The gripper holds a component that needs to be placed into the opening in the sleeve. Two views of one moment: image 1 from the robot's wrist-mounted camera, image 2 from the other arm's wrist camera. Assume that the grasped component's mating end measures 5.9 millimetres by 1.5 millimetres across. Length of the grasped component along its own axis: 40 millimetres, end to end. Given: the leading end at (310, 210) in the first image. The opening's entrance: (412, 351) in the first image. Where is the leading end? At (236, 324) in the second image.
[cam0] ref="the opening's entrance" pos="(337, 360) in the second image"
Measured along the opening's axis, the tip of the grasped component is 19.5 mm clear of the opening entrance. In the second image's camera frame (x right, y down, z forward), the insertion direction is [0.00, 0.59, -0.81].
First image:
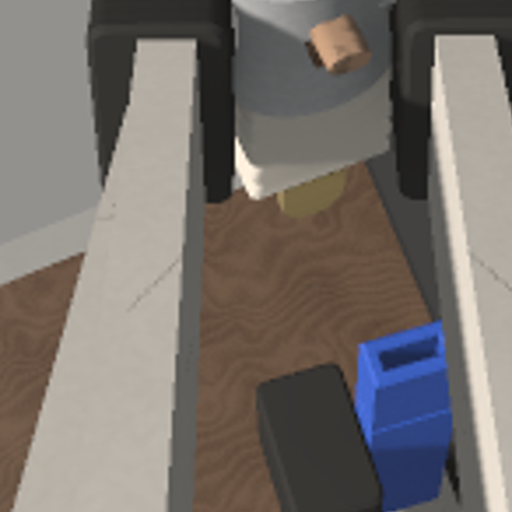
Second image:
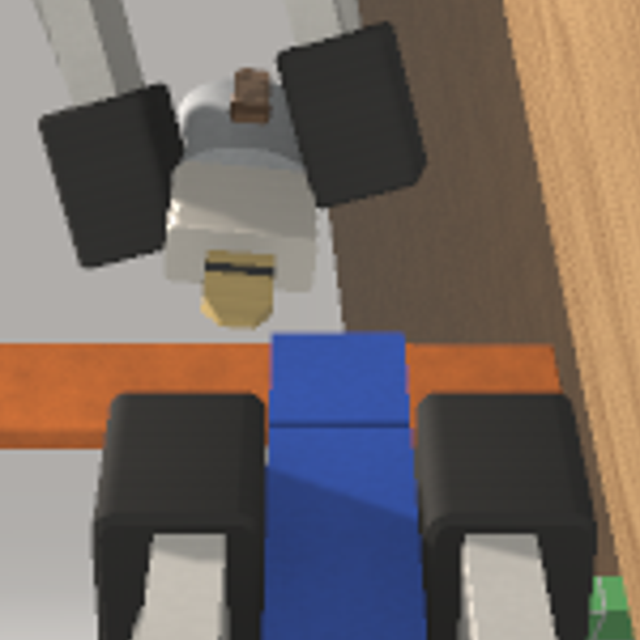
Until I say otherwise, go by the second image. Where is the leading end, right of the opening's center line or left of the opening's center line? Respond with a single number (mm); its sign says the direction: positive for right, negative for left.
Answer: -7.8
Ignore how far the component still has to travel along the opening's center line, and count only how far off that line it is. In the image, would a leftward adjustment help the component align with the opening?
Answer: No
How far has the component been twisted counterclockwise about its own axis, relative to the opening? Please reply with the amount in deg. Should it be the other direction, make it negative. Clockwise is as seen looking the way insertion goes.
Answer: 6
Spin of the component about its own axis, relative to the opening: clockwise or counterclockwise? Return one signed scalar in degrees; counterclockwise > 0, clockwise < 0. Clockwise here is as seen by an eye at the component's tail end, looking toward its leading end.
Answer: 6
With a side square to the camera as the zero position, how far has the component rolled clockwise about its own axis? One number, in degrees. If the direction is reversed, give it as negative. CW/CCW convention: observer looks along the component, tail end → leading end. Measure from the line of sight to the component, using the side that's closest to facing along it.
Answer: -2
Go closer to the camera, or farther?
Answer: Closer.
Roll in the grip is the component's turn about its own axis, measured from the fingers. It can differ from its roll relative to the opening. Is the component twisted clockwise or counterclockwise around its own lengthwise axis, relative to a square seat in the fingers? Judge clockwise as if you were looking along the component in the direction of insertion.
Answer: Counterclockwise
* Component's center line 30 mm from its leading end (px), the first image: (311, 26)
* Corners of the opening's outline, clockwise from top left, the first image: (378, 351), (439, 333), (445, 351), (385, 369)
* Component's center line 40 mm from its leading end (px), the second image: (248, 119)
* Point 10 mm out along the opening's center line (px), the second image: (335, 292)
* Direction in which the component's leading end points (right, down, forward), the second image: [0.00, 0.58, -0.81]
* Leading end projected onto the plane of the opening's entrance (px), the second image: (228, 455)
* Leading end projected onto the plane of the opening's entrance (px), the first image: (310, 300)
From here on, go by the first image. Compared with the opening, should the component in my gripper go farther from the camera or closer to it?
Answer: It should go closer to the camera.
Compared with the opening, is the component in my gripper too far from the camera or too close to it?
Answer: It's too far from the camera.
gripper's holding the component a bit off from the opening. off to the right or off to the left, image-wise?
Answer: to the left
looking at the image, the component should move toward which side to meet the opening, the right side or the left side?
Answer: the right side
